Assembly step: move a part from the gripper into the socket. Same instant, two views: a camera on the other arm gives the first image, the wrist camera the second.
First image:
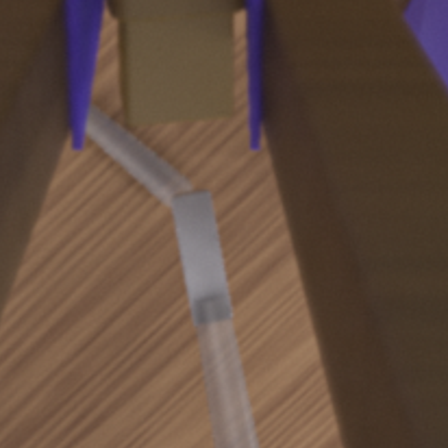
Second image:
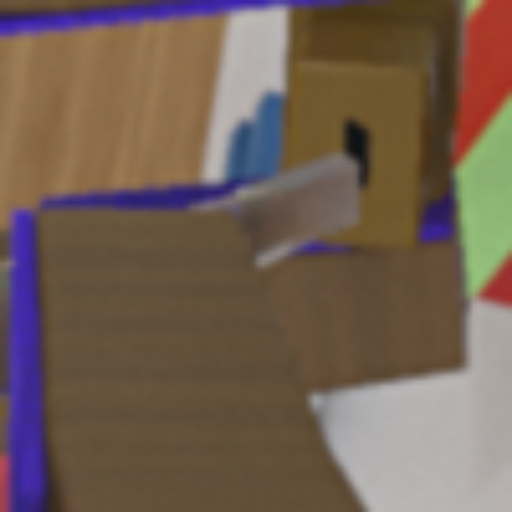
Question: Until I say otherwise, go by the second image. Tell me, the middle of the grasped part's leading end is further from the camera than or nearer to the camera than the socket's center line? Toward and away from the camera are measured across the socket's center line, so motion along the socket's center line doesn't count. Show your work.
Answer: The second image: tip at (349,191), socket at (356,158)
The first image: tip at (189,192), socket at (175,105)
Let g be the gap along the axis, d the offset away from the second image's camera, and s the offset to the right in the second image
s ≈ 0.0 mm
In the second image it looks 2.0 mm out along the axis: 0.29 g + 0.96 d = 2.0
In the first image it looks 10.1 mm out along the axis: 0.87 g + 0.13 d - 0.48 s = 10.1
Solving: g = 11.8 mm, d = -1.5 mm
Final answer: nearer
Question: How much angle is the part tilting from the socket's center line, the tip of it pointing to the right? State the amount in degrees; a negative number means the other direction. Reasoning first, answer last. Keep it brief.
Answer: Tip at (349,191)
10 mm back along its center line: (287,215)
If it were straight, that would be at (338,242)
The difference has a component of 55.6 px to the left
At about 17.44 px/mm, that's 55.6 / 17.44 = 3.2 mm
Its rear end leans asin(3.2 / 10) = 19° that way, so its tip points to the right
Final answer: 19
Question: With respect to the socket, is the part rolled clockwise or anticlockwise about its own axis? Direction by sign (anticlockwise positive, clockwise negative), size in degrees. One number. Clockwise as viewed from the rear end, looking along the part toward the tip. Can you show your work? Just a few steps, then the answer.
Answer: Across its tip, its midline runs from (349,154) to (350,228)
Matched to the socket, that would run from (352,154) to (346,227)
So it's rolled about 6° anticlockwise
Final answer: 6
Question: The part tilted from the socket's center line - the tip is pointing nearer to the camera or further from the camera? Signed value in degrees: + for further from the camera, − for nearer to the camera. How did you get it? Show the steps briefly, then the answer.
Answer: Tip at (349,191)
10 mm back along its center line: (287,215)
If it were straight, that would be at (338,242)
The difference has a component of 12.9 px nearer to the camera
At about 16.51 px/mm, that's 12.9 / 16.51 = 0.8 mm
Its rear end leans asin(0.8 / 10) = 5° that way, so its tip points further from the camera
Final answer: 5
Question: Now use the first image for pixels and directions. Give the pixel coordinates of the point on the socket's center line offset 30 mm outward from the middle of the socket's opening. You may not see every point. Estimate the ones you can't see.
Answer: (179,322)
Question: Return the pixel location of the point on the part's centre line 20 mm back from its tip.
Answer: (219,355)
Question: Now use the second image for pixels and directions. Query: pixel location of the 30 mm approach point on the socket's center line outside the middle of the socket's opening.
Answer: (323,314)
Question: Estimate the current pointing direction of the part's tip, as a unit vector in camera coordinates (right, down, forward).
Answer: [0.44, -0.16, 0.89]
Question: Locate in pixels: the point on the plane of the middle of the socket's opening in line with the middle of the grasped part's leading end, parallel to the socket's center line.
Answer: (361,135)
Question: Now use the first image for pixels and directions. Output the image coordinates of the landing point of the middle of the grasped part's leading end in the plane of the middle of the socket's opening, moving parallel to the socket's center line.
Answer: (188,103)
